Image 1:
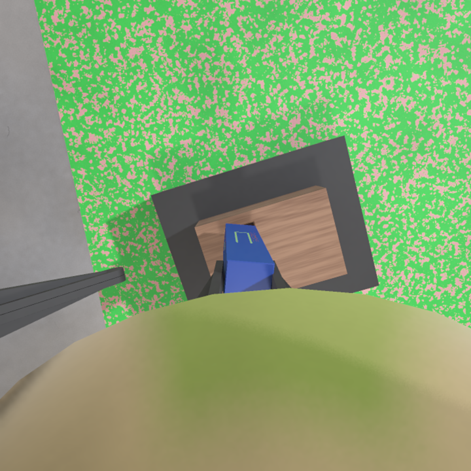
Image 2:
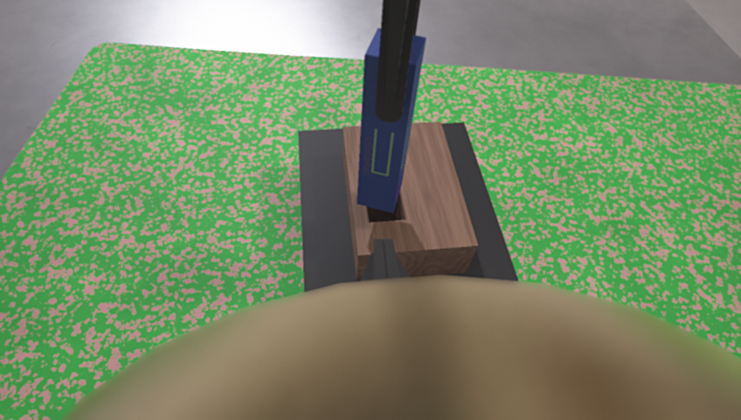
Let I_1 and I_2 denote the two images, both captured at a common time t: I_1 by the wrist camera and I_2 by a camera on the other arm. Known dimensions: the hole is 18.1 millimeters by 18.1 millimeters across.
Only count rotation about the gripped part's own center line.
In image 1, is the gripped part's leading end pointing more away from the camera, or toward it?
away
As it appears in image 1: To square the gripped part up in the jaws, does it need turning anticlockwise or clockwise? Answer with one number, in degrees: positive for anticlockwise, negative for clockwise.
+5
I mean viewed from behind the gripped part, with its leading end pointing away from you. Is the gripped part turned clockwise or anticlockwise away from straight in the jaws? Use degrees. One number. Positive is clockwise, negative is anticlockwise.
+5
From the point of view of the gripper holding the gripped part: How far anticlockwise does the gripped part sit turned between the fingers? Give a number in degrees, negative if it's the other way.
-5
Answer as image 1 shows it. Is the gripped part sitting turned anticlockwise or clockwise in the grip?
clockwise
